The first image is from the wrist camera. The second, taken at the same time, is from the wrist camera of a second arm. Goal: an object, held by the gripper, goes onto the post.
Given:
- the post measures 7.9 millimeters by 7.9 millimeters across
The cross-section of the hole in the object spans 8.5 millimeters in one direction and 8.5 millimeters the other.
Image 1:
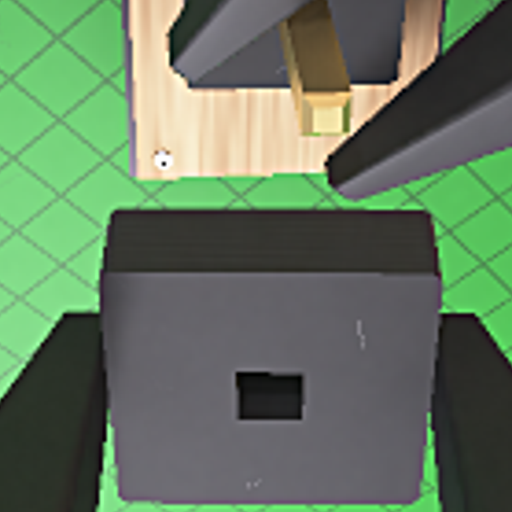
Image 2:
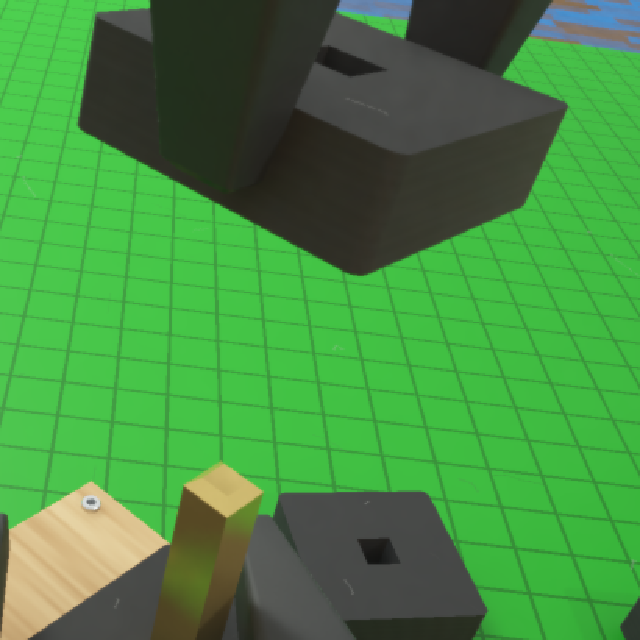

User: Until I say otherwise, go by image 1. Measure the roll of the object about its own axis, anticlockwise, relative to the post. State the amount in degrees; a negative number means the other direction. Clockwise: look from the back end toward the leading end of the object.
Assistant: 1.0
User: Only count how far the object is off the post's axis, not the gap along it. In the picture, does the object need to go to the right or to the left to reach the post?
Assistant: It needs to go to the right.
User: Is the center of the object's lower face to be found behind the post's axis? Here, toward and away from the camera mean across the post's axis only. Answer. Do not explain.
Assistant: Yes
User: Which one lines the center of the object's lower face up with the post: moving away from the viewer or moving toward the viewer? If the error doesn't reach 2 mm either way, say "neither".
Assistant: Toward
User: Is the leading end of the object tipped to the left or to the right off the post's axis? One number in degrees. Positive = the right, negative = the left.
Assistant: 5.8
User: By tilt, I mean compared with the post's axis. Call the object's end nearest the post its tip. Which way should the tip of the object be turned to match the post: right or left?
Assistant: Left
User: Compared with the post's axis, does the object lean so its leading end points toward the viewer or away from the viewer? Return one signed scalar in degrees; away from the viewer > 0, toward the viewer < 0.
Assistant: 1.0
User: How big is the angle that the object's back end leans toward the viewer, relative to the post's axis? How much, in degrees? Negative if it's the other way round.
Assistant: 1.0
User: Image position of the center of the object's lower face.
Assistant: x=270, y=328
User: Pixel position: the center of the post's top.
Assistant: x=327, y=120
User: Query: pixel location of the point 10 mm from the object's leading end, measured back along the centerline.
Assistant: x=270, y=380
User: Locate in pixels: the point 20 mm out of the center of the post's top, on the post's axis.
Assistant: x=346, y=195
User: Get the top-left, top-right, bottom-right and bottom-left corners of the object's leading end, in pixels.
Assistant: x=107, y=205, x=434, y=208, x=412, y=435, x=127, y=433
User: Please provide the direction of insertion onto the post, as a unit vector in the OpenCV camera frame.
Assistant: [-0.10, -0.59, 0.80]
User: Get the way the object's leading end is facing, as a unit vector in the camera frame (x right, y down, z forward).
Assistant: [0.00, -0.59, 0.80]
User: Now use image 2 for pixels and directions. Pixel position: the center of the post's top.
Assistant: x=225, y=479
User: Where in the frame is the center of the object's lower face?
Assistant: x=306, y=167
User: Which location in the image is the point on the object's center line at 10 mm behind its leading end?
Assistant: x=331, y=86
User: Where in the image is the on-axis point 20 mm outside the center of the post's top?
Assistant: x=255, y=362
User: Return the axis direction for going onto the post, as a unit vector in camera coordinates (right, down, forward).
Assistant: [-0.12, 0.76, 0.64]
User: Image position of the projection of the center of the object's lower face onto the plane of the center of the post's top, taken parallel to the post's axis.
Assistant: x=244, y=415
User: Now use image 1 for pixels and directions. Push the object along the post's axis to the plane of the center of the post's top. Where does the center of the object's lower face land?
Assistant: x=246, y=161
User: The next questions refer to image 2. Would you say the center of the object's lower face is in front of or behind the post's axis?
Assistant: Behind
